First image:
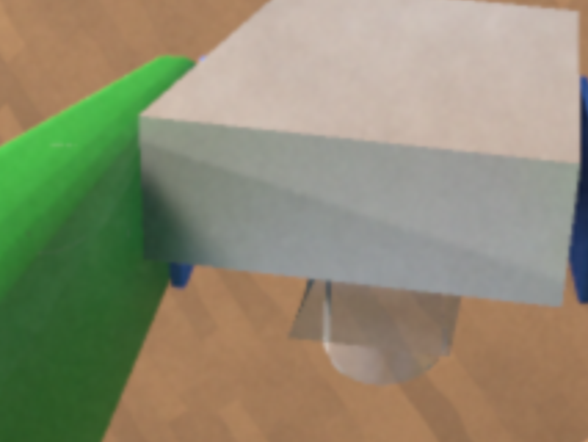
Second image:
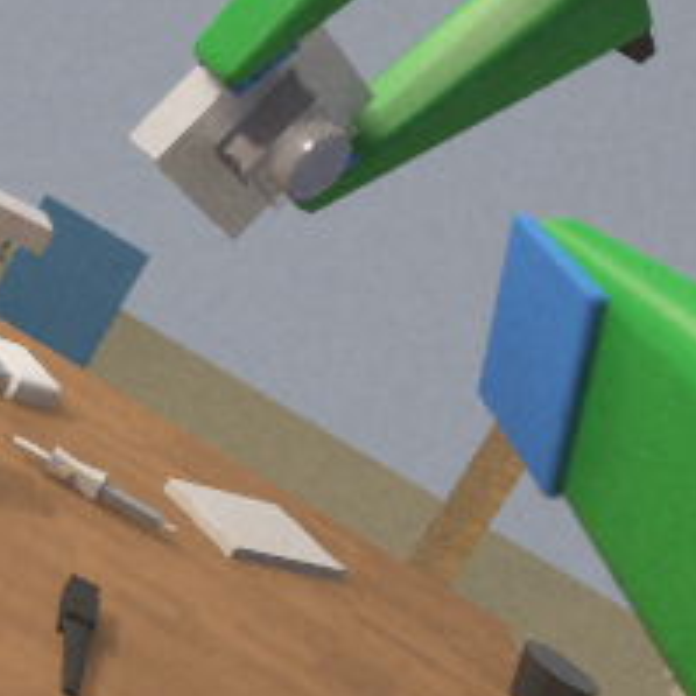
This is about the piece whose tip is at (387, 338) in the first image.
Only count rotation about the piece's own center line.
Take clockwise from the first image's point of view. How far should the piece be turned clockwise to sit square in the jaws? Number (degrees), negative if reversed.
-7
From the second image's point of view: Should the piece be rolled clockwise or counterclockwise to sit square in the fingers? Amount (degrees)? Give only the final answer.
clockwise, 7°
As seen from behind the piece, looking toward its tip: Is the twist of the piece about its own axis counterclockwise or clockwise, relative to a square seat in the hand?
clockwise
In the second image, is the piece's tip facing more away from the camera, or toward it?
toward
